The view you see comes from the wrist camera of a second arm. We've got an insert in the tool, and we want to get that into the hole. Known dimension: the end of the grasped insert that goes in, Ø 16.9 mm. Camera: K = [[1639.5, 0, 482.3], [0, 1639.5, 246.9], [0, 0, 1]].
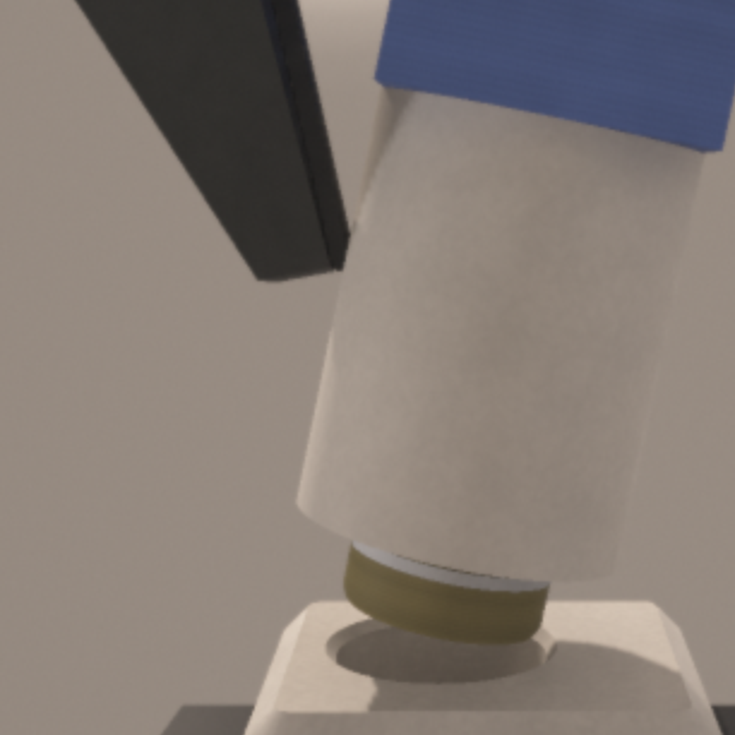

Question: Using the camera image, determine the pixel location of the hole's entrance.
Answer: [441, 644]
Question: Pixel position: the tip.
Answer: [440, 611]
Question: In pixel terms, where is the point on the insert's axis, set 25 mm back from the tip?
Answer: [501, 317]
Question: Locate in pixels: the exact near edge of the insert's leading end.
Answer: [441, 639]
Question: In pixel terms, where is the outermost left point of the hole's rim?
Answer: [335, 645]
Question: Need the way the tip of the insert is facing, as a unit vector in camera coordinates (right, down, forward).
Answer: [-0.20, 0.98, 0.04]
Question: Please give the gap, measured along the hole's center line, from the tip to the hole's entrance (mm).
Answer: 3.4
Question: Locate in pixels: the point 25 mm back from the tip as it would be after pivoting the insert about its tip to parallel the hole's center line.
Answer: [439, 311]
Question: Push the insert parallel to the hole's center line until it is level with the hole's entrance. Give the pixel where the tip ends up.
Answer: [440, 651]
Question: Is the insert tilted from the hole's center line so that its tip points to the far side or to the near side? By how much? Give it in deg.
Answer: 1.4° to the near side
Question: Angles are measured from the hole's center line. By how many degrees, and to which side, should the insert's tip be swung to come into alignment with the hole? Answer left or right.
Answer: 11.8 degrees, right
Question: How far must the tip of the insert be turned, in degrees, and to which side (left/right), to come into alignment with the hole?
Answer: 11.8 degrees, right
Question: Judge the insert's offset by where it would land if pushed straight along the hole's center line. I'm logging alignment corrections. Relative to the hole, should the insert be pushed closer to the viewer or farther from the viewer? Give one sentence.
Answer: It should be pushed farther from the viewer.
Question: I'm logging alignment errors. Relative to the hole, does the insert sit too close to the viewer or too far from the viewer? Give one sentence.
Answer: It sits too close to the viewer.
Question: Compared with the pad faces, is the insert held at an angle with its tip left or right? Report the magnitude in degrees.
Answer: 22.2° left
